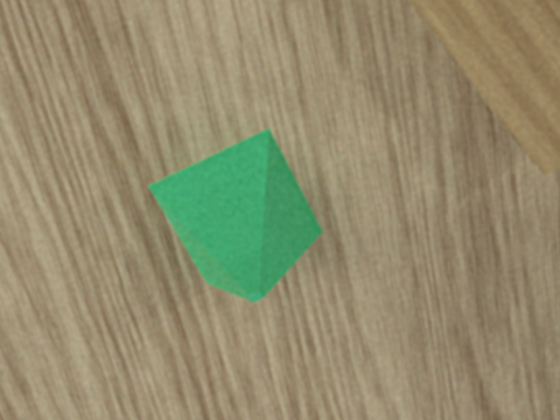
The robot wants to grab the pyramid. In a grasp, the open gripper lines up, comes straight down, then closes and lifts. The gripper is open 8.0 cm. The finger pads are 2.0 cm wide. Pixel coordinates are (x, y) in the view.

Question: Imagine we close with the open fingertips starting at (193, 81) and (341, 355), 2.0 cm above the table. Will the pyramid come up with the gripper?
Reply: Yes.
